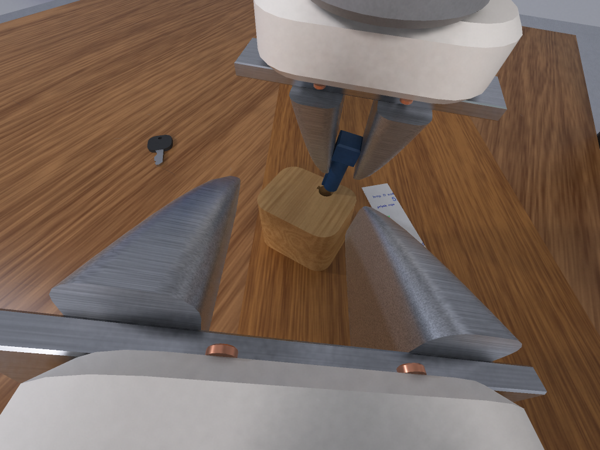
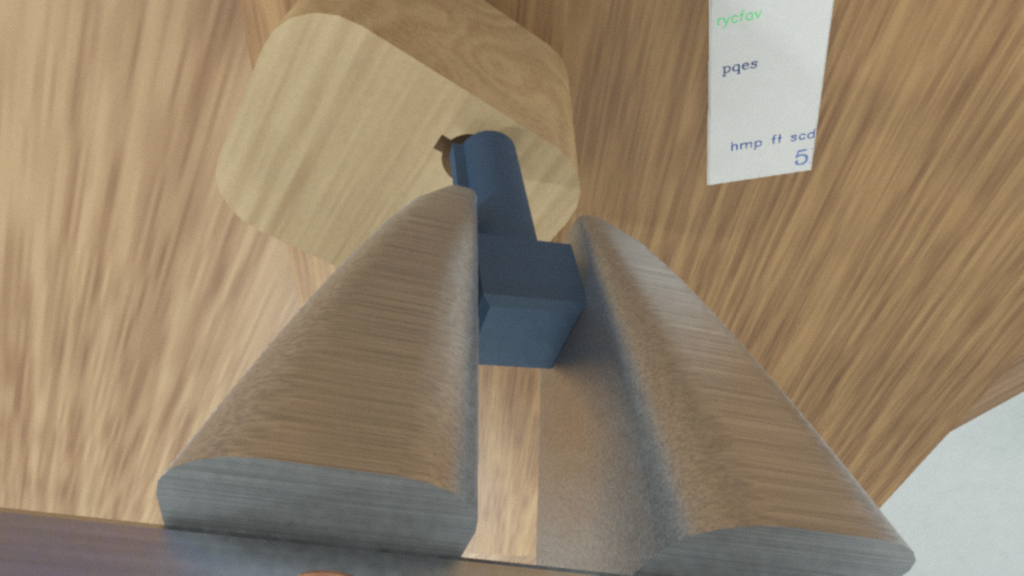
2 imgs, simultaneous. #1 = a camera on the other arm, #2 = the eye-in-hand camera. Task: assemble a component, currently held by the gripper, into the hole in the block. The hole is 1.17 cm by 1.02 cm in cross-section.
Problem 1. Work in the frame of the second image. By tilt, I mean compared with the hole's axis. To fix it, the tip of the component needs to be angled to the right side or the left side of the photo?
It needs to be angled to the right side.
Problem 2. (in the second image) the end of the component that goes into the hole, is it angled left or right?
left
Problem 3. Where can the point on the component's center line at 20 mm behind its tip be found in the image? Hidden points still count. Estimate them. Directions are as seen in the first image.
[339, 165]
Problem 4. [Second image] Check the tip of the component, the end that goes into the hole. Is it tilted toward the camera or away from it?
Toward the camera
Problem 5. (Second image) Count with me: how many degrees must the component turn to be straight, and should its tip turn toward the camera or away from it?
4 degrees, away from the camera.
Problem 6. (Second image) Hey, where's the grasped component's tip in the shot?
[487, 154]
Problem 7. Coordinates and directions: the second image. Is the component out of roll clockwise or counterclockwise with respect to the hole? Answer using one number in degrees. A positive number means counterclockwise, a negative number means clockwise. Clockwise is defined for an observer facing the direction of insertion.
18
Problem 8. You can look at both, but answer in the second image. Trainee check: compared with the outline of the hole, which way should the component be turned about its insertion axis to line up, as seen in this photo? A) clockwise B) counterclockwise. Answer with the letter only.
A
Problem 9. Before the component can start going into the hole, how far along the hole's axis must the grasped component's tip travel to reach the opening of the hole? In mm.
2.0 mm
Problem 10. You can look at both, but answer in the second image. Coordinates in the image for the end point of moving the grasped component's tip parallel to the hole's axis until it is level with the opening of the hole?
[488, 149]
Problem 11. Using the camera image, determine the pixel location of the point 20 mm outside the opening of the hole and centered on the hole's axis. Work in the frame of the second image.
[461, 229]
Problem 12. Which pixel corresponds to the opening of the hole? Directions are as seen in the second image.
[470, 160]
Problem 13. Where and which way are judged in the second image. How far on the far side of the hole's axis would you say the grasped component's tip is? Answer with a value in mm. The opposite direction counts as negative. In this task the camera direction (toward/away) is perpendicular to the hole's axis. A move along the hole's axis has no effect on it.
-2.7
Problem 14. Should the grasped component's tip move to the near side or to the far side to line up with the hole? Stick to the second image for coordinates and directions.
Far side
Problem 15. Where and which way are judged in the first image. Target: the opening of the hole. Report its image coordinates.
[326, 190]
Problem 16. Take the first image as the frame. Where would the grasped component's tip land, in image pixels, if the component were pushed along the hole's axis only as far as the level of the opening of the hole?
[330, 188]
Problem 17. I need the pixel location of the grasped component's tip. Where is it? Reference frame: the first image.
[330, 186]
